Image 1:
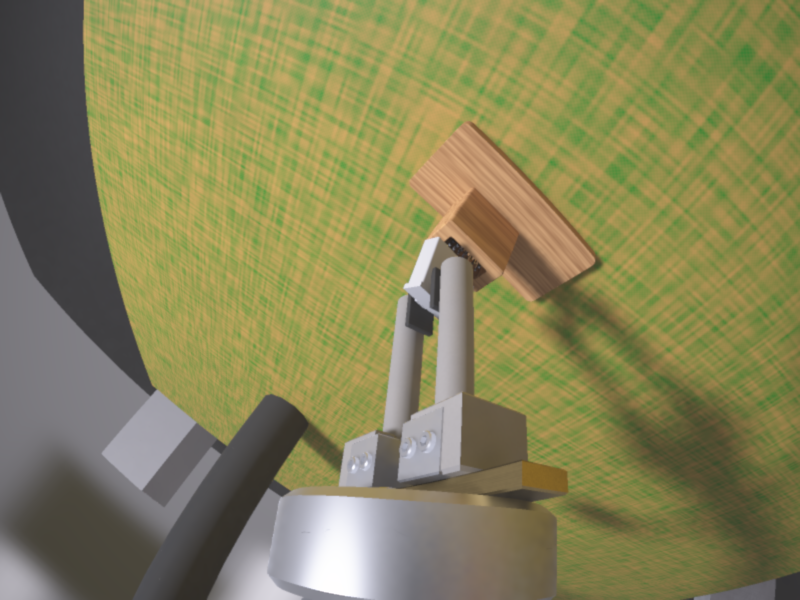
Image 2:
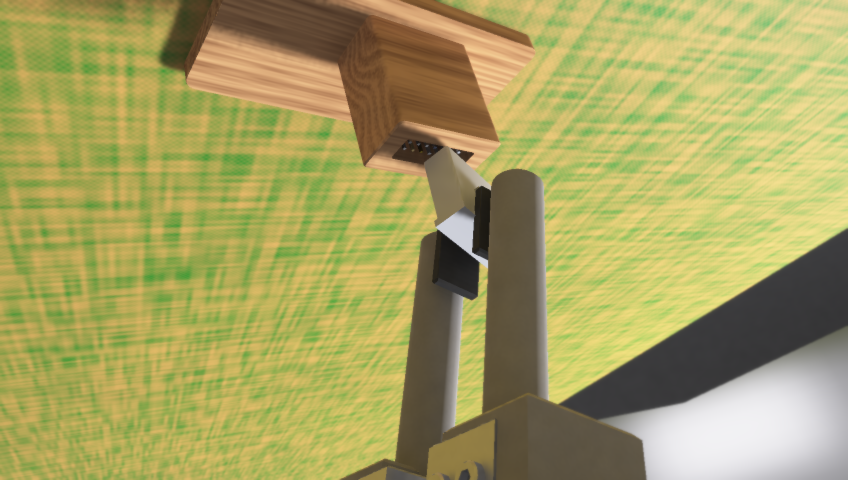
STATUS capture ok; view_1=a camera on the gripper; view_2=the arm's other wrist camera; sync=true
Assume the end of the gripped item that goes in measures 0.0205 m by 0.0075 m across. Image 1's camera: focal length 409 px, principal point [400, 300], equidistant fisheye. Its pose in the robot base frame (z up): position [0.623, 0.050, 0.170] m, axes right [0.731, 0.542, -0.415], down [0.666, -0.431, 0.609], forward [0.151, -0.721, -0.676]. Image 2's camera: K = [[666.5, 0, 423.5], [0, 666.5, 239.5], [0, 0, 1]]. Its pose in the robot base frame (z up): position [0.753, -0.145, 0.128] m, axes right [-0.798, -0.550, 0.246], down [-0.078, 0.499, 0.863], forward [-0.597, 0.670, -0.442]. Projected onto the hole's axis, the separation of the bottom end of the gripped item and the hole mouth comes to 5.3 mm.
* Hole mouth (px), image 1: [463, 258]
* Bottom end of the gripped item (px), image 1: [447, 254]
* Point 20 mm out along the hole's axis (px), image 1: [446, 287]
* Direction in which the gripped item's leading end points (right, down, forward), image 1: [0.33, -0.84, 0.44]
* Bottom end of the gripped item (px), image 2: [460, 177]
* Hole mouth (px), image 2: [433, 155]
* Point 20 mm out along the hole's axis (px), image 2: [455, 225]
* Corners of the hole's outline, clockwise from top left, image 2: [407, 138], [475, 152], [457, 170], [390, 158]
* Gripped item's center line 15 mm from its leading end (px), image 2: [472, 217]
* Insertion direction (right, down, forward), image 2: [-0.25, -0.86, 0.44]
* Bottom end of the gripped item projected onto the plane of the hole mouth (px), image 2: [454, 159]
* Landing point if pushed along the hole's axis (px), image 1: [451, 247]

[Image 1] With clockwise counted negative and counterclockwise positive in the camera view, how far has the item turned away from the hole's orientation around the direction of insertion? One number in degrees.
-19°

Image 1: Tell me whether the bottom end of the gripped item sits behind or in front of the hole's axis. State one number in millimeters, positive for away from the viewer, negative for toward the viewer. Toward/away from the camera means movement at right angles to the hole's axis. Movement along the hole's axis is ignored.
-1.8

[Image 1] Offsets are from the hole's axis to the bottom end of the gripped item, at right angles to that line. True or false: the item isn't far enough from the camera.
True

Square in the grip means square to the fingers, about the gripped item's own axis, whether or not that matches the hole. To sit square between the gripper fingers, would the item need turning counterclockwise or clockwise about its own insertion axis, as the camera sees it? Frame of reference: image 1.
Counterclockwise

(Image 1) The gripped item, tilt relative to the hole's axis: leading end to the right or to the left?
Left

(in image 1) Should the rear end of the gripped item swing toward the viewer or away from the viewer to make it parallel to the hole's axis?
Toward

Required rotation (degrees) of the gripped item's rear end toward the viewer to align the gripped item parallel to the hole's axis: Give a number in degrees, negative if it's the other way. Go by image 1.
+17
